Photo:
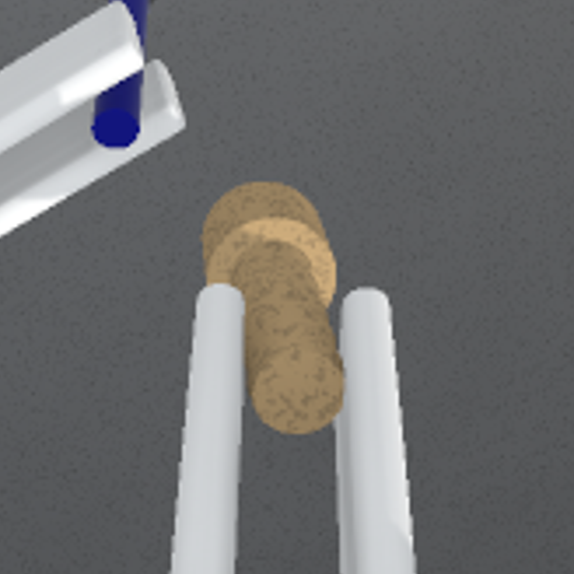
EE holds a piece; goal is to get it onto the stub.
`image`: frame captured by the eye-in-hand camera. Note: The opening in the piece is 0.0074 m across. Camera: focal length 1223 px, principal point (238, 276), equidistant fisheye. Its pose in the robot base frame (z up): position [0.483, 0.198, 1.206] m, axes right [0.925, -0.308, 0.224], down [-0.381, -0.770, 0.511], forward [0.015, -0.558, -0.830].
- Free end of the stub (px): (115, 129)
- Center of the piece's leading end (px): (262, 237)
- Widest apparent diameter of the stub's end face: 48 px
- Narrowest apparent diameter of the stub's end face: 40 px
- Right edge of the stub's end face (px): (139, 129)
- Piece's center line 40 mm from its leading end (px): (295, 377)
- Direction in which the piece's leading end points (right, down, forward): [-0.07, -0.40, 0.91]
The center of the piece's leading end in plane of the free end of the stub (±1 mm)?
No
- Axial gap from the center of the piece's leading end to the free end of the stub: 16 mm
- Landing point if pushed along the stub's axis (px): (257, 172)
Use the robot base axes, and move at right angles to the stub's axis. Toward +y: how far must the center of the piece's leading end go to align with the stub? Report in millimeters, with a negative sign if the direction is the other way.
+14
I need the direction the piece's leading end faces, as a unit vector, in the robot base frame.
[0.10, -0.18, -0.98]
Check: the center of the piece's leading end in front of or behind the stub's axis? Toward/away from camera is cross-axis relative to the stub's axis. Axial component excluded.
Behind
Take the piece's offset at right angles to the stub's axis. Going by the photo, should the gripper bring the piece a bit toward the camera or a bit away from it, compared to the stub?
A bit toward the camera, 7 mm.
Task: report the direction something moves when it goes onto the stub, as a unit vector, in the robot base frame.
[0.22, 0.06, -0.97]
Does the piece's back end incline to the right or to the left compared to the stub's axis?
Right
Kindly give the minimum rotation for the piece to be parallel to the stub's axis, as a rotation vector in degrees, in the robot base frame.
[14, -7, 3]
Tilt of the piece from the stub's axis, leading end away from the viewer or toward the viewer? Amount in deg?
Away, 15°
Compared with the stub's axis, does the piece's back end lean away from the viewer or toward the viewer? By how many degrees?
Toward, 15°
